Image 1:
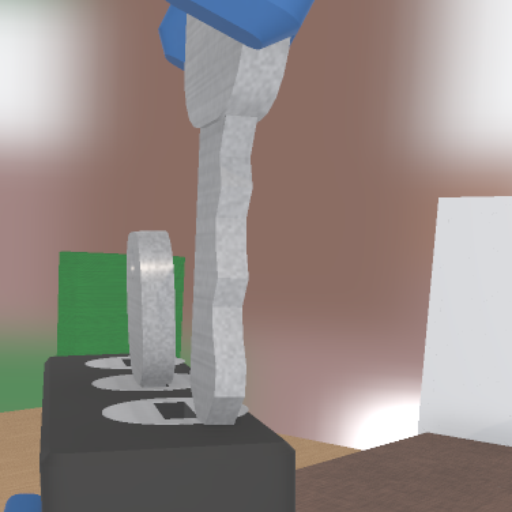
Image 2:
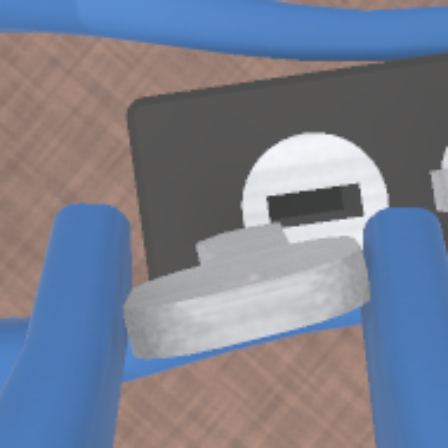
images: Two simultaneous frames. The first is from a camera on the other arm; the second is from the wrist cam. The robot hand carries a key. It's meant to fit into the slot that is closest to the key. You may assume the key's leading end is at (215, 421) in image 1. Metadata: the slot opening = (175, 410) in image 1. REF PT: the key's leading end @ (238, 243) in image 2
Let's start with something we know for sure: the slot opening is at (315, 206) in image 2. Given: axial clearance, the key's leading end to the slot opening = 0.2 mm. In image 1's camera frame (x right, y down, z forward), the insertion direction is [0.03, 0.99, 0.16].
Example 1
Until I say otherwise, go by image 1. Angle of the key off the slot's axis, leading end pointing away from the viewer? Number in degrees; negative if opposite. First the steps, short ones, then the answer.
Leading end at (215, 421)
30 mm back along its center line: (230, 85)
If it were straight, that would be at (210, 85)
The difference has a component of 0.7 px away from the viewer
At about 2.3 px/mm, that's 0.7 / 2.3 = 0.3 mm
Its back end leans asin(0.3 / 30) = 1° that way, so its leading end points toward the viewer
=> -1
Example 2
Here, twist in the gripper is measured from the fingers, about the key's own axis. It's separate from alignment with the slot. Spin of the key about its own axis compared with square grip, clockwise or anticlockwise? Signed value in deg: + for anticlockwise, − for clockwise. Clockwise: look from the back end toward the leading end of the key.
+14
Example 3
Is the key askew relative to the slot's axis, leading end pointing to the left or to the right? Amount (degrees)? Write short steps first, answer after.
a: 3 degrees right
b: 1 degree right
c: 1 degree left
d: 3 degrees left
Leading end at (215, 421)
30 mm back along its center line: (230, 85)
If it were straight, that would be at (210, 85)
The difference has a component of 20.4 px to the right
At about 11.48 px/mm, that's 20.4 / 11.48 = 1.8 mm
Its back end leans asin(1.8 / 30) = 3° that way, so its leading end points to the left
=> d
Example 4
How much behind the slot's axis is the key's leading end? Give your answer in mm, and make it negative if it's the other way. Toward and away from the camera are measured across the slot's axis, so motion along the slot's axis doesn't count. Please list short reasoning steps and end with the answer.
Leading end at (215, 421), slot at (175, 410)
Gap along the axis ≈ 0.2 mm
Pushed straight in, it lands at (215, 424)
Its miss has a component of 14.9 px toward the viewer
Scale that way ≈ 1.93 px/mm
Offset = 14.9 / 1.93 = 7.7 mm
=> -7.7
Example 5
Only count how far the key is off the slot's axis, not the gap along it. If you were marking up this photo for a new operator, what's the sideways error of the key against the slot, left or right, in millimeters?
Right, 3.9 mm
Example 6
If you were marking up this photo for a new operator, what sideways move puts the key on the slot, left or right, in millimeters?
Left, 3.9 mm
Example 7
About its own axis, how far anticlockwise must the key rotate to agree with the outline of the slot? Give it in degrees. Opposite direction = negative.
-5
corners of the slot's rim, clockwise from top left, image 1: (152, 403), (184, 401), (199, 418), (164, 419)
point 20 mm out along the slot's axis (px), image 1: (170, 210)
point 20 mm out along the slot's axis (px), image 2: (328, 211)
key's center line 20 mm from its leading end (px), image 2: (242, 268)
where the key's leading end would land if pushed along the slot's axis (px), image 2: (238, 243)
